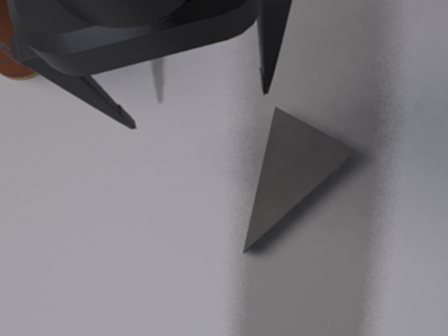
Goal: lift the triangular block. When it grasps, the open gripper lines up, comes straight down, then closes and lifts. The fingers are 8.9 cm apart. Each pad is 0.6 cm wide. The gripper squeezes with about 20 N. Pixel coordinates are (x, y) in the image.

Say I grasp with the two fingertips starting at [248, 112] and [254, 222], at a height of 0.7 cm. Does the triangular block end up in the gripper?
No
